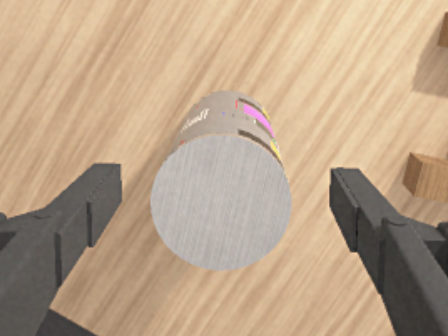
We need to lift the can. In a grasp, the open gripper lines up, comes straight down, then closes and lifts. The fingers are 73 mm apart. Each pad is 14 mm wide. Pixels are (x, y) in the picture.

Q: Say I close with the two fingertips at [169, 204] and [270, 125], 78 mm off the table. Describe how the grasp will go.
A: It's held firmly, and lifts cleanly.
